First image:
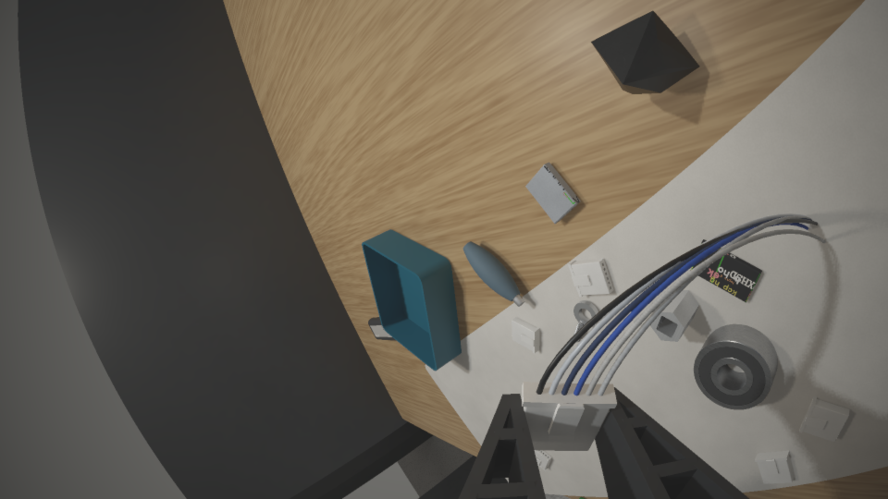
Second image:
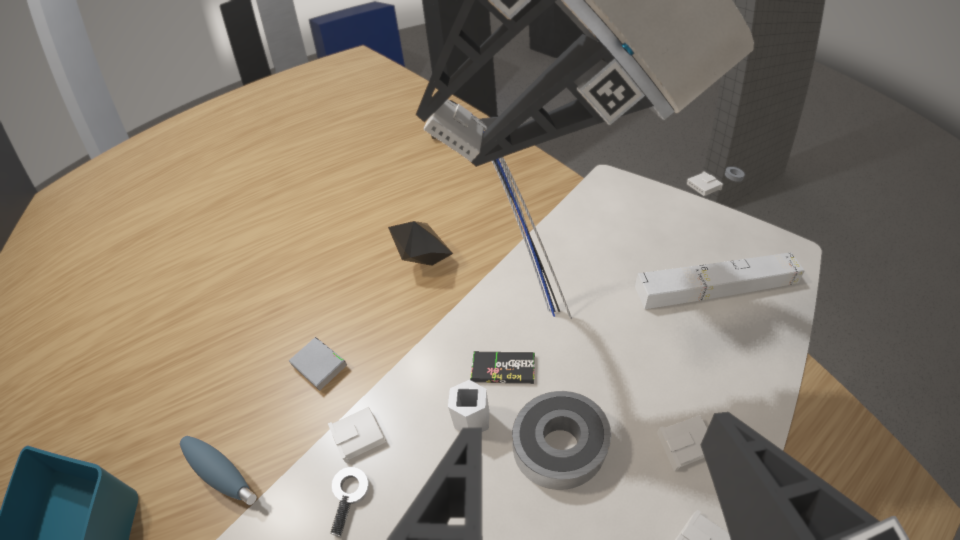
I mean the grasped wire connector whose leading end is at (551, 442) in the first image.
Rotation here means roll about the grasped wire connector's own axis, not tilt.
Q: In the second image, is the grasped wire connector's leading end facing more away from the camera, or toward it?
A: toward
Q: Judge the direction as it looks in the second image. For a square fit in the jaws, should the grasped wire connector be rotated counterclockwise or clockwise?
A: clockwise
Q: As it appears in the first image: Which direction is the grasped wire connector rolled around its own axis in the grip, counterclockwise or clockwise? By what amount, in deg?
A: 6.9° clockwise
